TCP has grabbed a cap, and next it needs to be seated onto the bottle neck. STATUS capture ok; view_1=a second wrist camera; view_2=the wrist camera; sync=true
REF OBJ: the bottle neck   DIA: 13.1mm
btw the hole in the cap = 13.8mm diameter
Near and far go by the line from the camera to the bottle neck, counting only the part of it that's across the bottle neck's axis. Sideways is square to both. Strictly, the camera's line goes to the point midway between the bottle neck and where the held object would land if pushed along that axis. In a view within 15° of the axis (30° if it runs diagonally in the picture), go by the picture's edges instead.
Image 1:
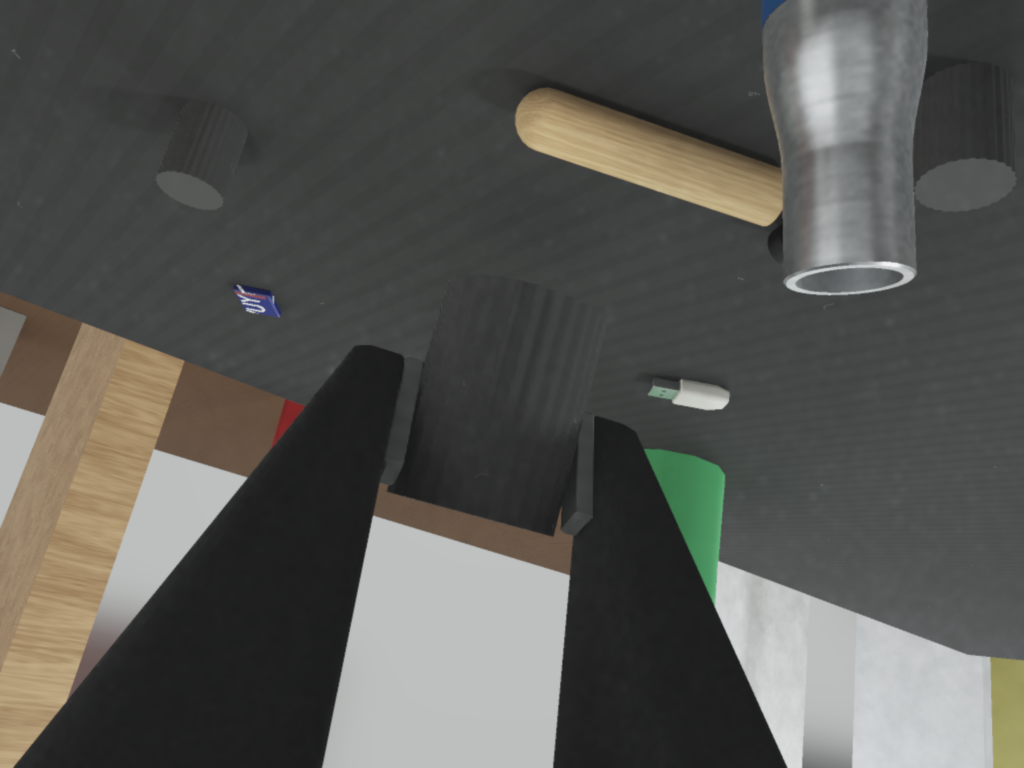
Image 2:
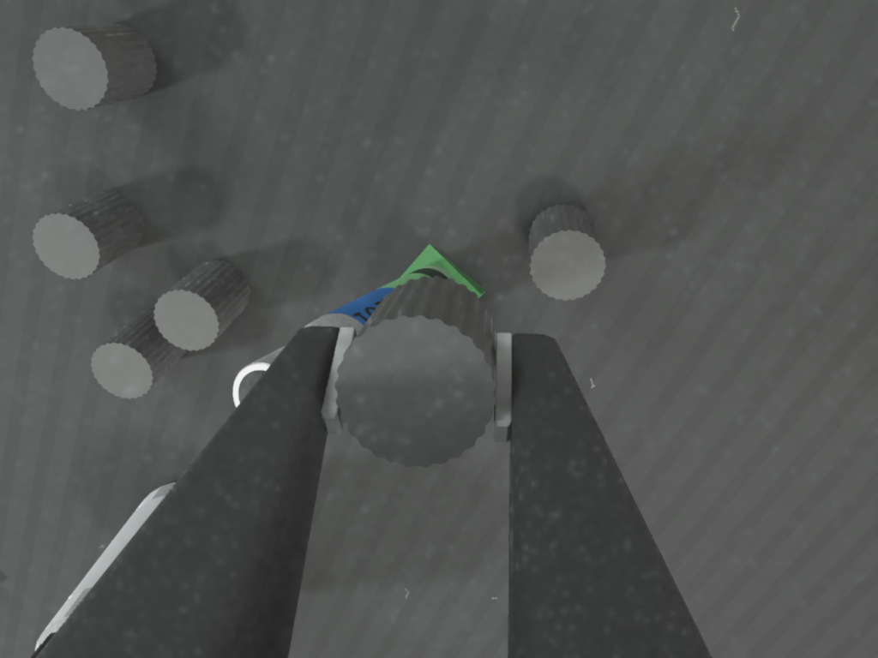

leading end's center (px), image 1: (526, 307)
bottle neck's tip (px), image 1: (848, 280)
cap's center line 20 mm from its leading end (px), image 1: (480, 476)
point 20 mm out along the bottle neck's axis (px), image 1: (852, 469)
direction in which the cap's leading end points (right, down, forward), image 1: [0.26, -0.95, 0.17]
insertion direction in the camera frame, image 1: [0.03, -0.99, 0.12]
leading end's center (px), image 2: (432, 337)
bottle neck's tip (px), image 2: (264, 399)
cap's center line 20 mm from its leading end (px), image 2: (418, 381)
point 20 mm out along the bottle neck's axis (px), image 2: (189, 445)
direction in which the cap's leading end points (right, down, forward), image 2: [0.08, -0.26, 0.96]
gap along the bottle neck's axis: 2.4 mm
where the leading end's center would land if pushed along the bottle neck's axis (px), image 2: (437, 333)
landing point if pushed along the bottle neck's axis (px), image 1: (526, 286)

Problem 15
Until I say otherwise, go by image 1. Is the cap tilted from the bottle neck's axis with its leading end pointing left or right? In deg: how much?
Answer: right, 12.4°

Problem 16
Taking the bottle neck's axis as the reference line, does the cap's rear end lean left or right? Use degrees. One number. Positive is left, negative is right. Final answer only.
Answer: 12.4

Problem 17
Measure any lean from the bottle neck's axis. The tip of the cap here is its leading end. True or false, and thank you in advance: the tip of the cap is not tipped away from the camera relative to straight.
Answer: False

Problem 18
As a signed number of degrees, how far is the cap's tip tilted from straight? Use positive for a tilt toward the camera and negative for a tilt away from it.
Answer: -6.2°

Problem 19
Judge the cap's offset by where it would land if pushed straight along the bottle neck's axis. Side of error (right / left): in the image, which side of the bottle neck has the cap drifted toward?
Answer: Left

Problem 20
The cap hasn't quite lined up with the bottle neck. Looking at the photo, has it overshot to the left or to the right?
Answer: It has overshot to the left.
